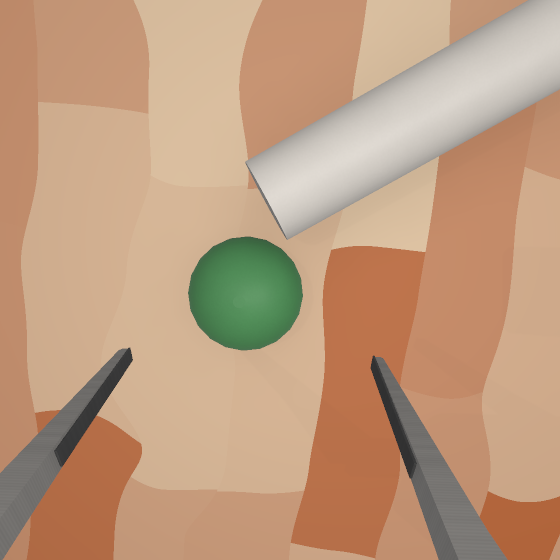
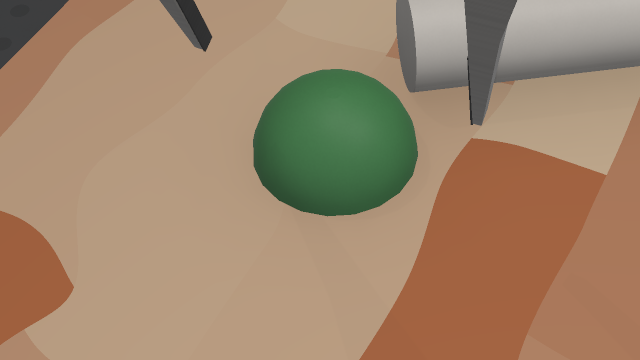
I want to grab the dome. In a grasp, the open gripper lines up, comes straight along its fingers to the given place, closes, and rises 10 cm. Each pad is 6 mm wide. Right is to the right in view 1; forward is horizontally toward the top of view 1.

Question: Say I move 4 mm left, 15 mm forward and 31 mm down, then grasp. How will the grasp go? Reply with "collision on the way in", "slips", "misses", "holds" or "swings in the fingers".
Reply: slips

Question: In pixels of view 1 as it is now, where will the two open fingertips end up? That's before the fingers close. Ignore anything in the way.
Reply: (153, 301) and (344, 307)

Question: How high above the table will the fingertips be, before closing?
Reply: 23 mm
